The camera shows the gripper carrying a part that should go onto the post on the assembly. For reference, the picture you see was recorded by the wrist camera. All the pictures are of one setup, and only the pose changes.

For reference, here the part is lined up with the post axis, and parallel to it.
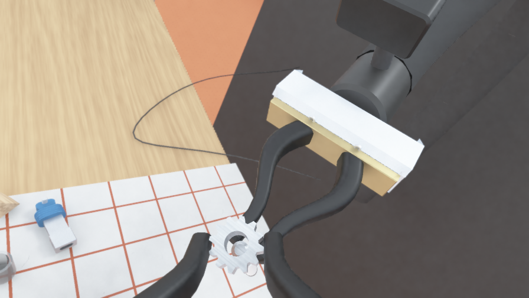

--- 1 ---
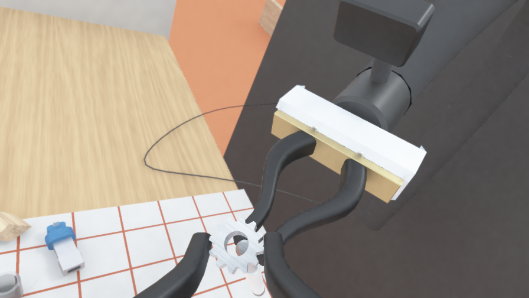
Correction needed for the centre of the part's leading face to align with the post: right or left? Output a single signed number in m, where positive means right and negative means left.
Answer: 0.0015
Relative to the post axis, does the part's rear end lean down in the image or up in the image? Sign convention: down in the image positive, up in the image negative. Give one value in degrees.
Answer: 6.9
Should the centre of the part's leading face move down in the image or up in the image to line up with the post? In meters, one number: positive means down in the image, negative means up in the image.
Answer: -0.0022
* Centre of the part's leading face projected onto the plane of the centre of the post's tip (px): (240, 252)
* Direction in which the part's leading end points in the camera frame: [-0.01, 0.42, 0.91]

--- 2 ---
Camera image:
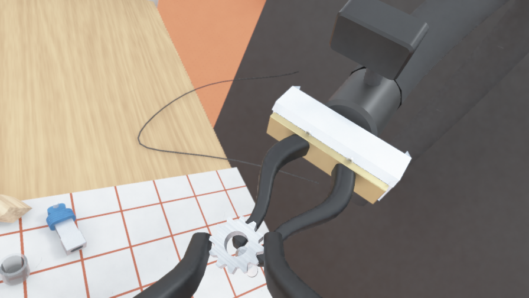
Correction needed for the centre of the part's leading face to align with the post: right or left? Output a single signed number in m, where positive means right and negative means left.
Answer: 0.0003
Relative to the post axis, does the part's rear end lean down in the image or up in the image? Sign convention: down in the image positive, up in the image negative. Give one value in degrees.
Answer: 0.0
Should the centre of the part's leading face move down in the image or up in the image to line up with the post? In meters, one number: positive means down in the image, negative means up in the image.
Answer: 0.0000
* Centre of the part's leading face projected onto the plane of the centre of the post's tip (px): (242, 254)
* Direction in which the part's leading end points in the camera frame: [-0.01, 0.42, 0.91]

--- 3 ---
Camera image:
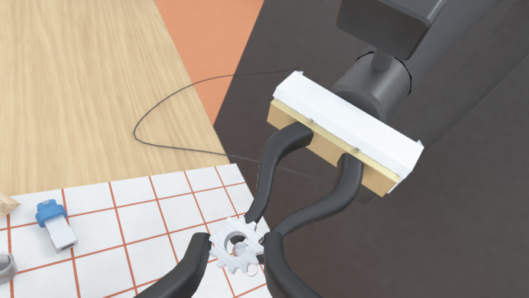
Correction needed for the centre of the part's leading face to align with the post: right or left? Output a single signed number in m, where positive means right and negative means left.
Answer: 0.0003
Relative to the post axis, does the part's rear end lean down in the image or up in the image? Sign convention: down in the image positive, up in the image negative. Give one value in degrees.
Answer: 0.0
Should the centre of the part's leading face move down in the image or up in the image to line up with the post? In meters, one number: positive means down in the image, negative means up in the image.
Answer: 0.0002
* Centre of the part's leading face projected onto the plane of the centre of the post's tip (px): (240, 250)
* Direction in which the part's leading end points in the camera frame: [-0.01, 0.42, 0.91]

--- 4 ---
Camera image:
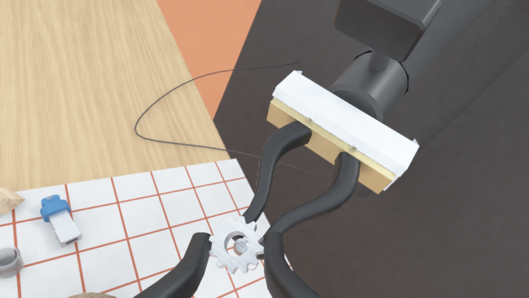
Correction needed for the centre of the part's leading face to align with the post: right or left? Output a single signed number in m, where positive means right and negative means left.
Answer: 0.0000
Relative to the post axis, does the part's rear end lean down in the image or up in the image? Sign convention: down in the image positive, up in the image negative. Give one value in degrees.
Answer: -1.0
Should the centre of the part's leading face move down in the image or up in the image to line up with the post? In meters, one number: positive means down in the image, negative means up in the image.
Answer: -0.0020
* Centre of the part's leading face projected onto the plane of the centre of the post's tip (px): (241, 250)
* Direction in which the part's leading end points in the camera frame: [0.01, 0.41, 0.91]

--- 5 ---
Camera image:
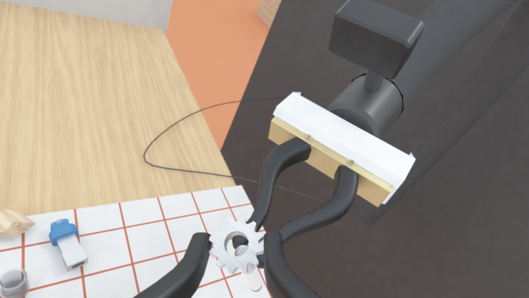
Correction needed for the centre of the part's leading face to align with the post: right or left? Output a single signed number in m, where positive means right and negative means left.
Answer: -0.0003
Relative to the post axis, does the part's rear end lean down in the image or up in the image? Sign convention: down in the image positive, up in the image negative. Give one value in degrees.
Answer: 5.1
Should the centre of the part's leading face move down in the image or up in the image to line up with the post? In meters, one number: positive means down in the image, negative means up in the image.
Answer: -0.0022
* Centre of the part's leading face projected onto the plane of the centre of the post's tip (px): (242, 257)
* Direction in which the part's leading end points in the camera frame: [-0.01, 0.42, 0.91]

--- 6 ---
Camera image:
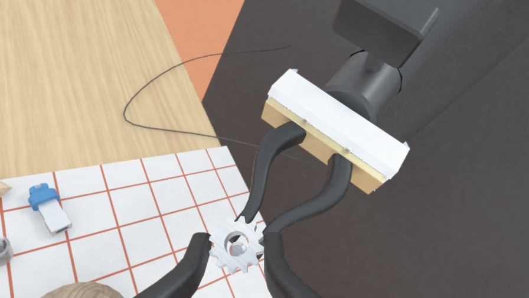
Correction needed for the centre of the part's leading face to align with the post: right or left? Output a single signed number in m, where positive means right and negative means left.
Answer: -0.0012
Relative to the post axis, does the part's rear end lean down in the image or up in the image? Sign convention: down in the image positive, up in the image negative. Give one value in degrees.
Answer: -5.0
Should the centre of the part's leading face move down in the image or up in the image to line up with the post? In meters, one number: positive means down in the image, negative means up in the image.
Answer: 0.0005
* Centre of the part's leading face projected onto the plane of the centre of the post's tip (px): (239, 248)
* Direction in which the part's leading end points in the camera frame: [-0.01, 0.42, 0.91]

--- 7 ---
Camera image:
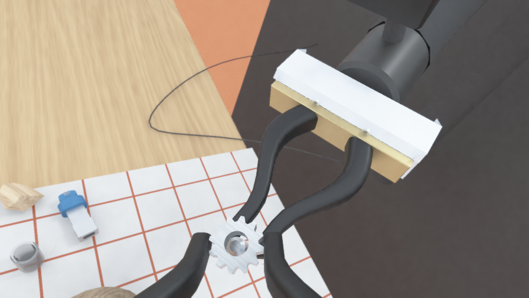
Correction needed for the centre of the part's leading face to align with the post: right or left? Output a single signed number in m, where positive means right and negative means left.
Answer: -0.0019
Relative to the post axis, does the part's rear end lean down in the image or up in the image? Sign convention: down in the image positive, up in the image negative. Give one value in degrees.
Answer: -3.6
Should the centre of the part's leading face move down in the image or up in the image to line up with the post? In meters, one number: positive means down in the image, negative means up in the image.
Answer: -0.0005
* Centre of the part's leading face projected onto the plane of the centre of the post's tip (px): (239, 247)
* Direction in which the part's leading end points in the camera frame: [-0.01, 0.42, 0.91]
